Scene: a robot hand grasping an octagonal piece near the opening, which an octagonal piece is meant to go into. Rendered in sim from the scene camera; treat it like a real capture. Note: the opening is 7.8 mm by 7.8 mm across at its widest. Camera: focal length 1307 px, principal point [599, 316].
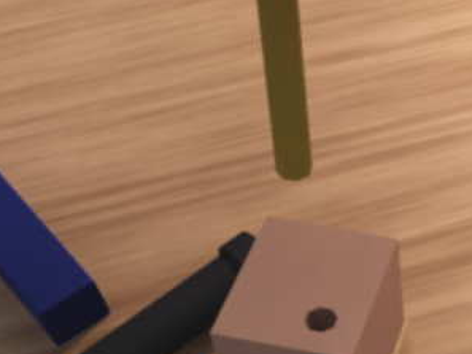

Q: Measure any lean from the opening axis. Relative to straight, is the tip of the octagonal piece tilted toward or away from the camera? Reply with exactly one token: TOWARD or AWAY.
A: TOWARD
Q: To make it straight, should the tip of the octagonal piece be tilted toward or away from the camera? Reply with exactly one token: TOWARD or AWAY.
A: AWAY
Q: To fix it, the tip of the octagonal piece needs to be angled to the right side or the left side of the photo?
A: It needs to be angled to the right side.
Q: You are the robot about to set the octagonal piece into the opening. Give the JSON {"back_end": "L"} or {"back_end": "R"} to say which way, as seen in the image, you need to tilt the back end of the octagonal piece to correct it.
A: {"back_end": "L"}
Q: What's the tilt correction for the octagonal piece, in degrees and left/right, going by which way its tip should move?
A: 2° right
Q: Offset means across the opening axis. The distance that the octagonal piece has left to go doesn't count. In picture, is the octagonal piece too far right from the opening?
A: No
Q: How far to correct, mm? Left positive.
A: -0.9 mm
